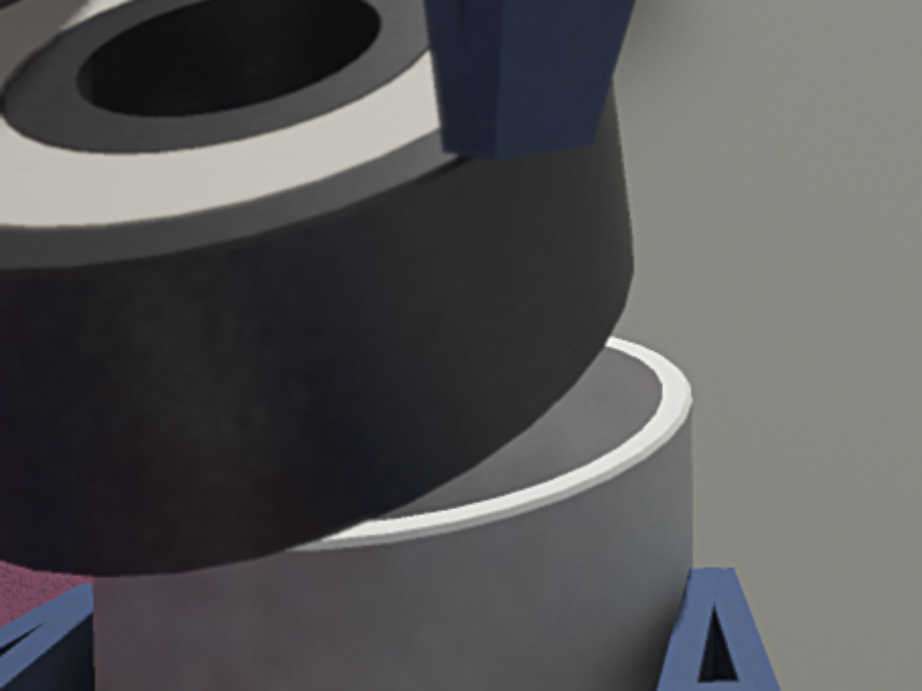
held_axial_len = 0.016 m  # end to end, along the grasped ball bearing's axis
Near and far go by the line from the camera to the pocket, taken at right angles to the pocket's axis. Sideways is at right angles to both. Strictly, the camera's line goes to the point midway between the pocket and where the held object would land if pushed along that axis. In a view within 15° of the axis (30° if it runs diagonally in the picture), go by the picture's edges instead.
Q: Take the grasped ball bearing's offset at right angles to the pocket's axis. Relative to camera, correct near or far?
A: Far
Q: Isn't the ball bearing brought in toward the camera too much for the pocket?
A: Yes
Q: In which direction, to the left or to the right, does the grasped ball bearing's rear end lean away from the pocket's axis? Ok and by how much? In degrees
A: left, 9°
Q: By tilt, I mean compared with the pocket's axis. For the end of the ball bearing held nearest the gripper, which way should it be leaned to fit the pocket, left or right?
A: right
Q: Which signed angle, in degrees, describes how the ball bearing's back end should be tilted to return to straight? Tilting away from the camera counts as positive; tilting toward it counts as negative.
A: +21°
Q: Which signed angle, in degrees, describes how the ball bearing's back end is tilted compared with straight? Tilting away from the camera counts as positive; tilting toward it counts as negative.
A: -21°
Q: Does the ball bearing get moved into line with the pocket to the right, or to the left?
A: right
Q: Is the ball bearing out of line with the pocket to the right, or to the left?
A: left
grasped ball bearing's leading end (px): (303, 302)
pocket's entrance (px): (415, 412)
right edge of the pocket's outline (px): (657, 375)
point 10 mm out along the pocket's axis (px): (413, 279)
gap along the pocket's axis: 15.7 mm
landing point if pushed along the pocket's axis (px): (309, 582)
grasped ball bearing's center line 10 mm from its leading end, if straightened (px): (299, 121)
